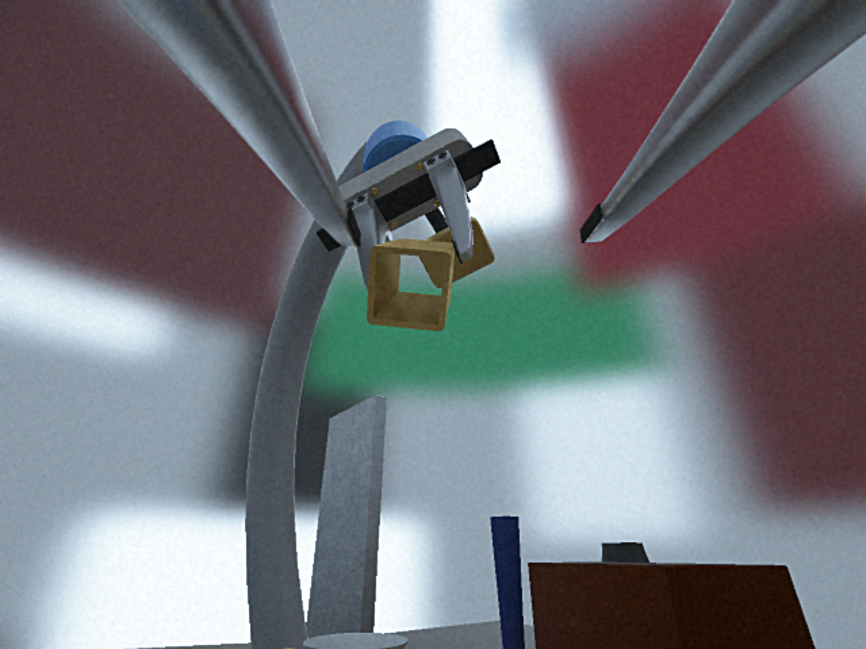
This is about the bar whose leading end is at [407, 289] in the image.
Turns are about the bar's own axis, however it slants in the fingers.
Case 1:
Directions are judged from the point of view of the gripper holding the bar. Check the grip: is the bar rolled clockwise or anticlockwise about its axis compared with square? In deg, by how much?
Anticlockwise, 31 deg
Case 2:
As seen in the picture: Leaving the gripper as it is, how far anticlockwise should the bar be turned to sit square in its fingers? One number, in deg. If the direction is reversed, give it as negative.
31
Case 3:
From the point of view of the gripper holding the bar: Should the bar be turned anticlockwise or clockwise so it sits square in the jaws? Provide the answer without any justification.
Clockwise
